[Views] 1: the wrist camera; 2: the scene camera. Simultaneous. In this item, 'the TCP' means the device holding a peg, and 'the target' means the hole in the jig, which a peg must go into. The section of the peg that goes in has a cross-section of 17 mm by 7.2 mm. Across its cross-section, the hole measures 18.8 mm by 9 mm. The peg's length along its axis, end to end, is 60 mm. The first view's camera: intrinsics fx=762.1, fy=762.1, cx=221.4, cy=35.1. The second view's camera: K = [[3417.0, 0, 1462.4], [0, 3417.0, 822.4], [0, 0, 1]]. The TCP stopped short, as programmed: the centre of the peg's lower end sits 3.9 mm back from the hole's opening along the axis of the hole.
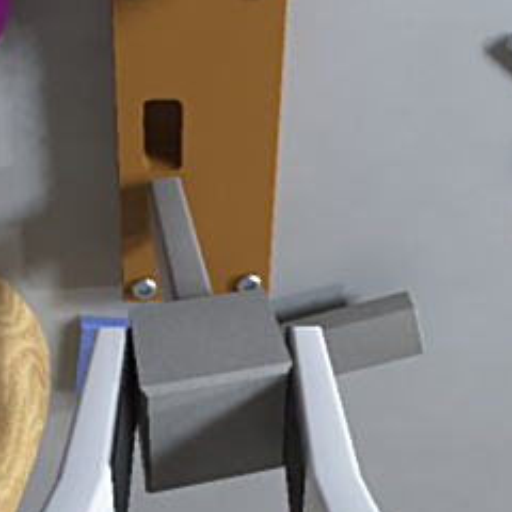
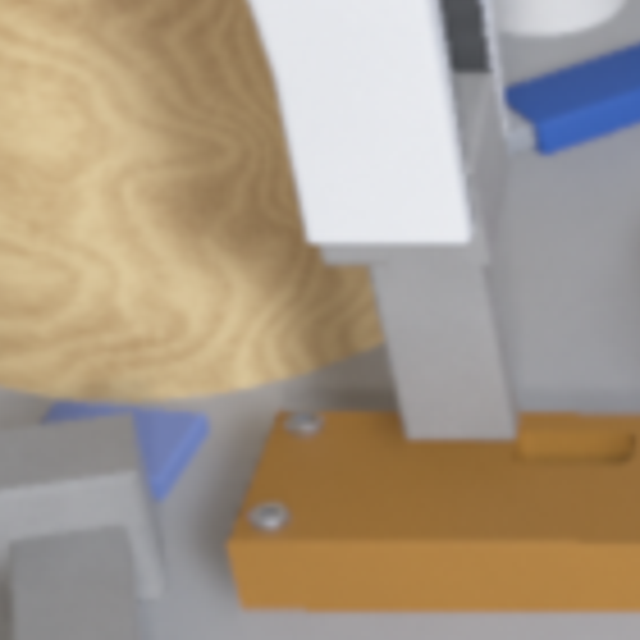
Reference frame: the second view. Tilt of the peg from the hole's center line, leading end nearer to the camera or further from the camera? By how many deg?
Further, 7.5°
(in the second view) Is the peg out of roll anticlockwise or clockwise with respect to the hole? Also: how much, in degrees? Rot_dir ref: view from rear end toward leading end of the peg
Anticlockwise, 0.9°
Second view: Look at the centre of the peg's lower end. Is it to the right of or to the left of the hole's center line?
Left
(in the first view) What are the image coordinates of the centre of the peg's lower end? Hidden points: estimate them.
[164, 207]
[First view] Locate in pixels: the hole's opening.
[162, 135]
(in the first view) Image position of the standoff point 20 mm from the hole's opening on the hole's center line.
[163, 189]
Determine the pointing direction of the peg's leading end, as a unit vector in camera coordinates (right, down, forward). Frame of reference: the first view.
[-0.21, -0.40, 0.89]
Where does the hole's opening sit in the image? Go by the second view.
[574, 447]
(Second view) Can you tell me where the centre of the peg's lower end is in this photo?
[463, 426]
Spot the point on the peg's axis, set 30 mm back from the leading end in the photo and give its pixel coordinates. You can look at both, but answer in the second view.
[432, 277]
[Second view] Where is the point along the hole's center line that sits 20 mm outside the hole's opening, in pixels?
[558, 340]
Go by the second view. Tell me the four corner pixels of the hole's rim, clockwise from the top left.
[519, 431], [638, 432], [630, 463], [510, 462]
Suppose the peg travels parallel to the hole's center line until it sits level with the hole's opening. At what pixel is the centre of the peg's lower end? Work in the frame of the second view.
[466, 447]
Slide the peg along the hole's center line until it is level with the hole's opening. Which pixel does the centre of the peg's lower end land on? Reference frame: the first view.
[164, 197]
